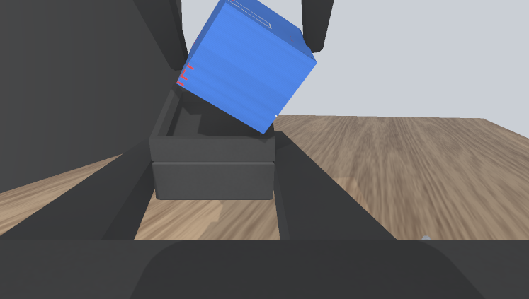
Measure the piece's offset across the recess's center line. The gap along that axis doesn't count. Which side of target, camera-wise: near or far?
Near.
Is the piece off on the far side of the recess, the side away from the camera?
No
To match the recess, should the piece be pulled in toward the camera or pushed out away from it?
Pushed out
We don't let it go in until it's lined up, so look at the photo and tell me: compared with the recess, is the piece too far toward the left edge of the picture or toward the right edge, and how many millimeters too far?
Toward the right edge, 2.7 mm
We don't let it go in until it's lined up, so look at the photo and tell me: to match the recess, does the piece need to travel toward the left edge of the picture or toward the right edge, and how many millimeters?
Toward the left edge, 2.7 mm
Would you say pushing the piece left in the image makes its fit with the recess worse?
No
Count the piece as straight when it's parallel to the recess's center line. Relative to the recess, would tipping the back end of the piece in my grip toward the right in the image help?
No
